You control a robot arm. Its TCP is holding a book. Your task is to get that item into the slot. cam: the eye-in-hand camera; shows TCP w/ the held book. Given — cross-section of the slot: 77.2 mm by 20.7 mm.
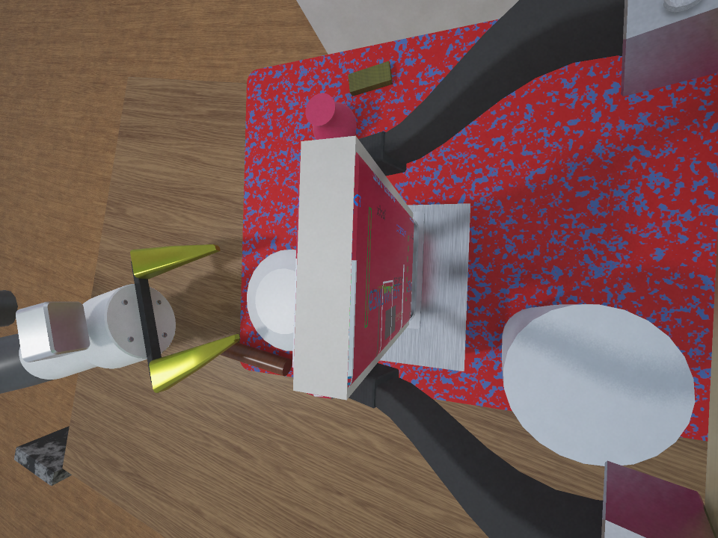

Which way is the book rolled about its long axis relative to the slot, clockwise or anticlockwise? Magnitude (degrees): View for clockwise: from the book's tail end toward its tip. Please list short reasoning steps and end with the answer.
Across its tip, its midline runs from (396, 324) to (400, 213)
Matched to the slot, that would run from (396, 324) to (400, 213)
So it's rolled about 0°
So: 0 deg

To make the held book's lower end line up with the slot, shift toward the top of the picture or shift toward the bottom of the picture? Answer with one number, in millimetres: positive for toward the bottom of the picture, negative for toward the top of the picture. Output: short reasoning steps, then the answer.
Tip at (398, 269), slot at (401, 269)
Gap along the axis ≈ 23.4 mm
Pushed straight in, it lands at (404, 269)
Its miss has a component of 0.2 px toward the top of the picture
Scale that way ≈ 1.33 px/mm
Offset = 0.2 / 1.33 = 0.2 mm
So: 0.2

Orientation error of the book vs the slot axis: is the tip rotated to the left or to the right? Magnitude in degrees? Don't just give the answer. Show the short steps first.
Tip at (398, 269)
50 mm back along its center line: (381, 269)
If it were straight, that would be at (380, 268)
The difference has a component of 0.2 px to the right
At about 1.88 px/mm, that's 0.2 / 1.88 = 0.1 mm
Its tail end leans asin(0.1 / 50) = 0° that way
So: 0 deg
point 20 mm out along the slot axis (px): (396, 269)
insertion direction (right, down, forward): [0.31, 0.01, 0.95]
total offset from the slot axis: 1.9 mm
